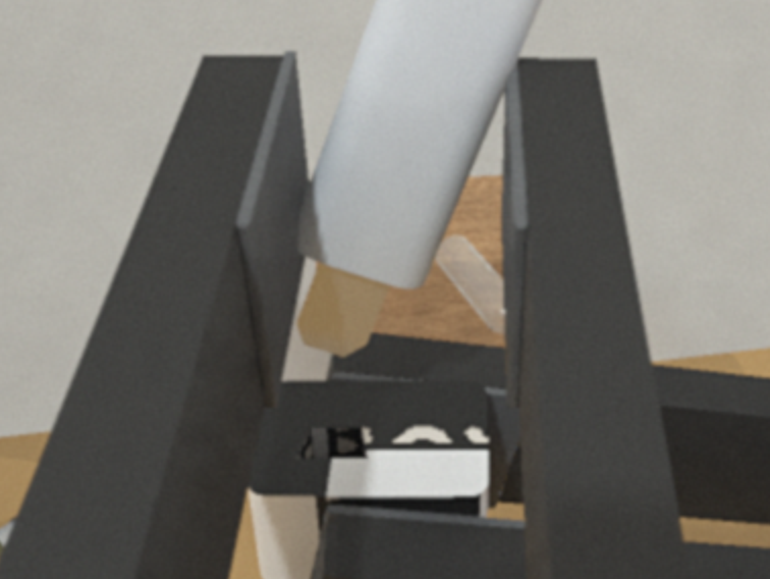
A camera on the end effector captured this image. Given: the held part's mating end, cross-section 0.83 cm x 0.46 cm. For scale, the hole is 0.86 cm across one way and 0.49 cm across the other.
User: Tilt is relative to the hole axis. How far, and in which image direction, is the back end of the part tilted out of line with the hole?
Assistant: 22.1° to the right
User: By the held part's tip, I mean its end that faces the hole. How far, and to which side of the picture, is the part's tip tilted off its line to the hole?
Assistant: 22.1° to the left
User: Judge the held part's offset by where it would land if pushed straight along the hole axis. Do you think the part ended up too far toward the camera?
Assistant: Yes
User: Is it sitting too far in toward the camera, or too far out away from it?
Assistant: Too far in toward the camera
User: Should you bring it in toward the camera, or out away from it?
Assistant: Out away from it
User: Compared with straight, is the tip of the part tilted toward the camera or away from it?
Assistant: The tip is tilted 6.6° toward the camera.
